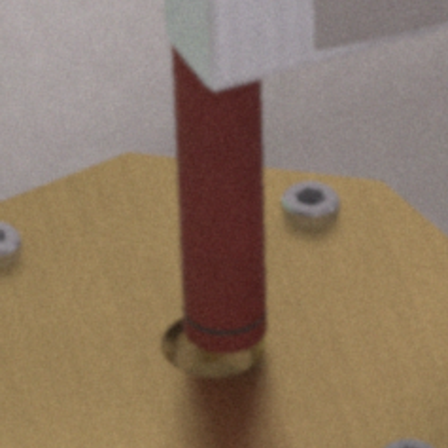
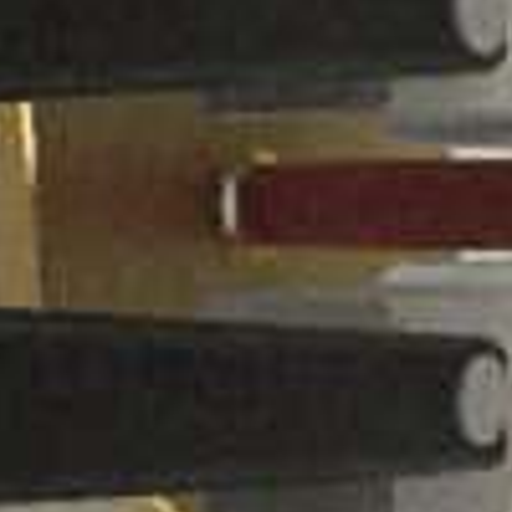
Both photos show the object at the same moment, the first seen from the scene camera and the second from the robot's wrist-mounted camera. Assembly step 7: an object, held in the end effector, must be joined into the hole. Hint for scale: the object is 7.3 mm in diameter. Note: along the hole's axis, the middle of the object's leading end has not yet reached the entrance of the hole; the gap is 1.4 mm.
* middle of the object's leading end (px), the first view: (225, 327)
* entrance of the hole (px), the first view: (213, 343)
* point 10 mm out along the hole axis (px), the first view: (210, 253)
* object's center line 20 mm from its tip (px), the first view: (219, 143)
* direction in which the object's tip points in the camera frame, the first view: [-0.12, 0.73, 0.67]
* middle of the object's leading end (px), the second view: (261, 204)
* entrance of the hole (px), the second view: (257, 205)
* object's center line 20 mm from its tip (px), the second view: (464, 204)
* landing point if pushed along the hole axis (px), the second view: (248, 204)
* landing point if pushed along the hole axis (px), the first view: (225, 340)

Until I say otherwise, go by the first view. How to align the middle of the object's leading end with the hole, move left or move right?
left

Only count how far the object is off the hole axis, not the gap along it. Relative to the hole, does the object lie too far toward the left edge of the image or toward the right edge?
It lies too far toward the right edge.

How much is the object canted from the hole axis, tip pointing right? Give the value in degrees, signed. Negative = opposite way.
0
